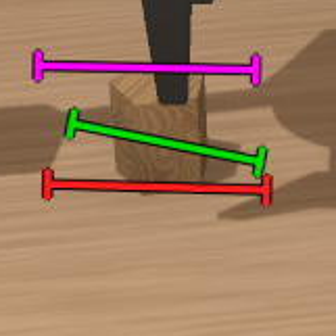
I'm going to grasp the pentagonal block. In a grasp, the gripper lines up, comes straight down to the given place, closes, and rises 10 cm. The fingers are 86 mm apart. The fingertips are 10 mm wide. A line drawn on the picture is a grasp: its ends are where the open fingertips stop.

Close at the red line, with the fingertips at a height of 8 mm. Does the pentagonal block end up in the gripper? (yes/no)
no
